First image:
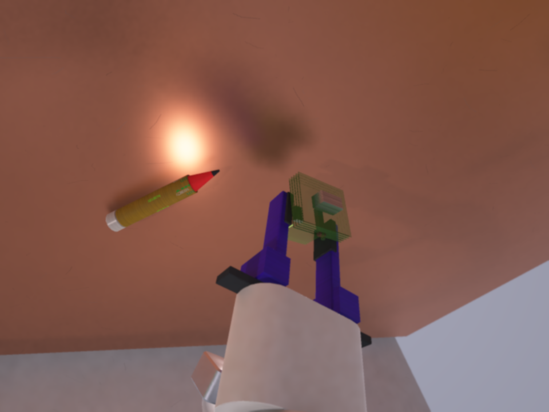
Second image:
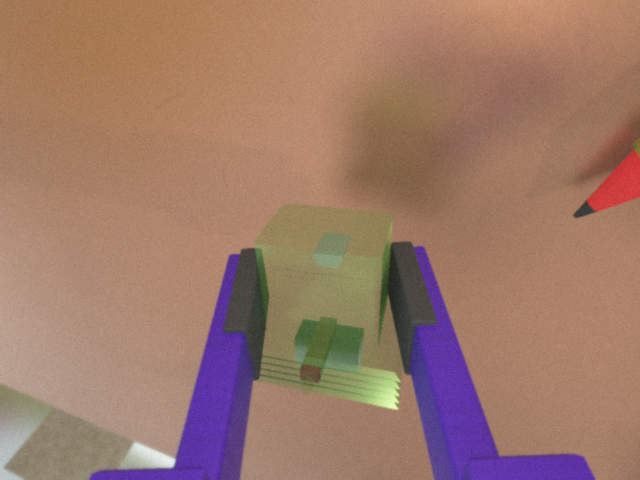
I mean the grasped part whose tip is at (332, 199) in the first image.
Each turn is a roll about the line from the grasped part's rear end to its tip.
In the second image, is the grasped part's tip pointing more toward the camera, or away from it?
Away
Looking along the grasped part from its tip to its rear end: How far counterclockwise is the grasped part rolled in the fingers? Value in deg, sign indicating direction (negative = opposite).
+15.5
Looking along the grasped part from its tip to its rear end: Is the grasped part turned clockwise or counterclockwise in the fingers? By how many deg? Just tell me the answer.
15.5° counterclockwise
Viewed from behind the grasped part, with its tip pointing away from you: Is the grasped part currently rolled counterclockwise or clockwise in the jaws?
Clockwise
